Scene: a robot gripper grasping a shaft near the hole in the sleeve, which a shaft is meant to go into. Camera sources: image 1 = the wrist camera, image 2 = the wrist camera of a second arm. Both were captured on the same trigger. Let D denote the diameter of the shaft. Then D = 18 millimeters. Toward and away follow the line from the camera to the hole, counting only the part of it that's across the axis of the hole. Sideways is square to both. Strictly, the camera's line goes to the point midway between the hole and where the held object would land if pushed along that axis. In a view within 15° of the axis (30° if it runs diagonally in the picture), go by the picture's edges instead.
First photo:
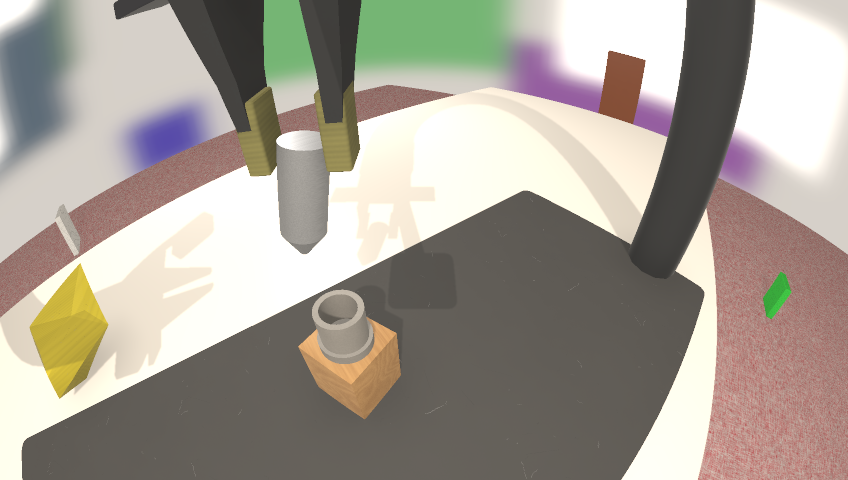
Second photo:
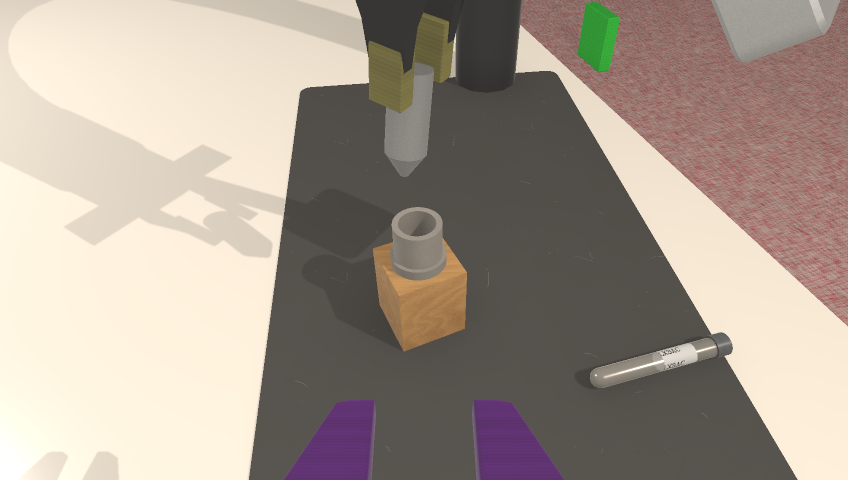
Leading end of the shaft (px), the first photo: (304, 251)
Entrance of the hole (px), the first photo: (337, 308)
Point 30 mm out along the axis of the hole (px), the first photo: (324, 258)
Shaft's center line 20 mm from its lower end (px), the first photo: (303, 208)
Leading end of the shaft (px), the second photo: (404, 174)
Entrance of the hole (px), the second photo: (417, 223)
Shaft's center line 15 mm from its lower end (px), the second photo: (406, 142)
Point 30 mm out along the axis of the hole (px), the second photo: (414, 172)
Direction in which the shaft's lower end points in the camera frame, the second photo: [-0.08, 0.83, 0.55]
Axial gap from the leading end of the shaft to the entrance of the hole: 33.4 mm
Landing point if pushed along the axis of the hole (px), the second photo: (407, 232)
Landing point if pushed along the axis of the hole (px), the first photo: (321, 308)

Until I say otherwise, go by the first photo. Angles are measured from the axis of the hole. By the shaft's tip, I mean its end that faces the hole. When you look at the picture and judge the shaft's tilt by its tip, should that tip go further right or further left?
The tip should go further right.

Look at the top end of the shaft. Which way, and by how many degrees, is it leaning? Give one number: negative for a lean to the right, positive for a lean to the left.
-10°

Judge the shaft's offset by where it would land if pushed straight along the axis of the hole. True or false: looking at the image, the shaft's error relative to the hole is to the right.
False

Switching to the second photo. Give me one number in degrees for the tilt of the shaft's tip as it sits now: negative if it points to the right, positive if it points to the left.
+6°

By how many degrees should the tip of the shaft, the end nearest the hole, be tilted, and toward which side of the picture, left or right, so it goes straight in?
6° to the right
